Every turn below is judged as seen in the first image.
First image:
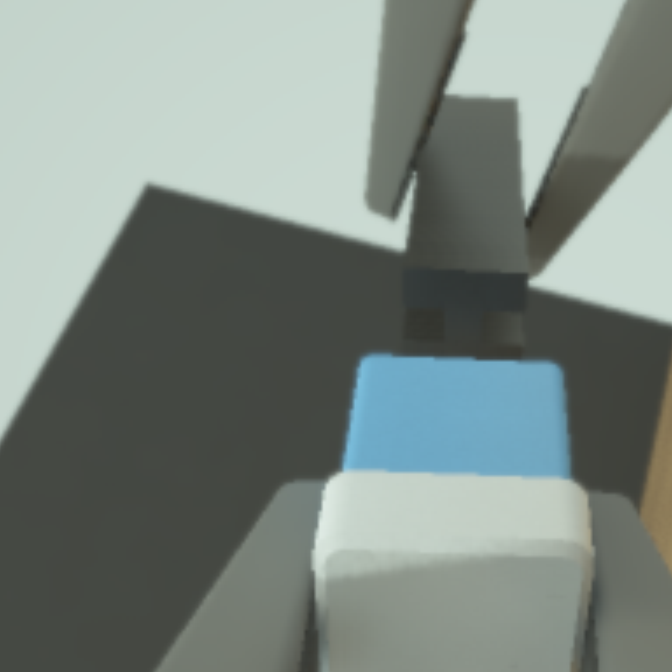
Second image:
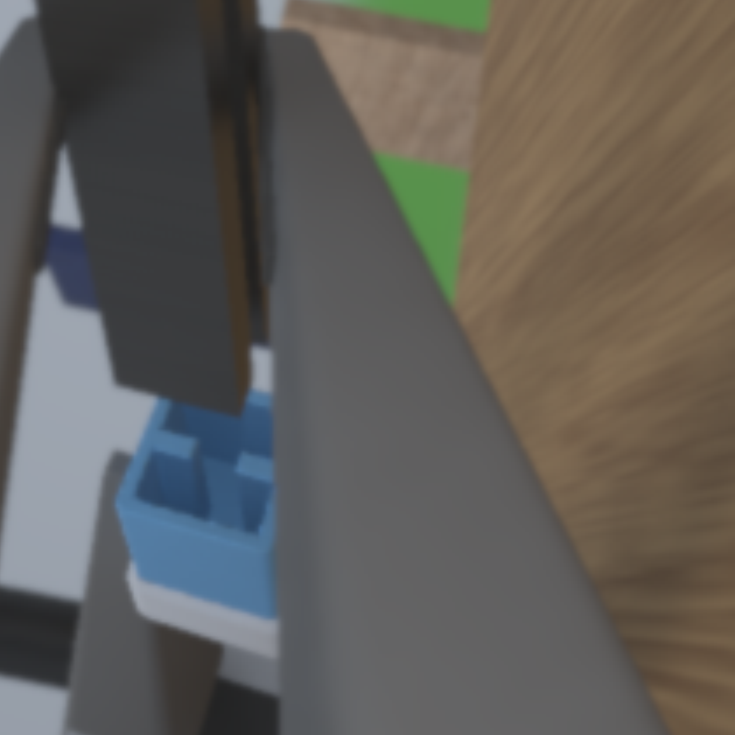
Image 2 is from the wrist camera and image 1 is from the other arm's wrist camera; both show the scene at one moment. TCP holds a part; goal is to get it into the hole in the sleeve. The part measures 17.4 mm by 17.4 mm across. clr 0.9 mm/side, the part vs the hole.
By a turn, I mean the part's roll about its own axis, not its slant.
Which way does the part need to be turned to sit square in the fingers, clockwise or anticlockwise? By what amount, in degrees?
clockwise, 19 degrees
